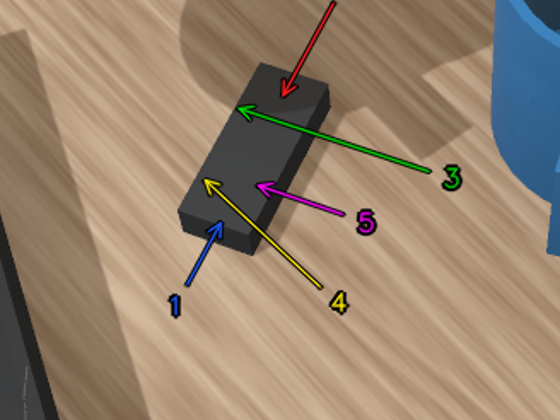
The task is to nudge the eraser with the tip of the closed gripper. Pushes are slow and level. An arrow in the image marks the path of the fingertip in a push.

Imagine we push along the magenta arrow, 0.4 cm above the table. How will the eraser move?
It slides, and turns clockwise by about 30° (seen from above).
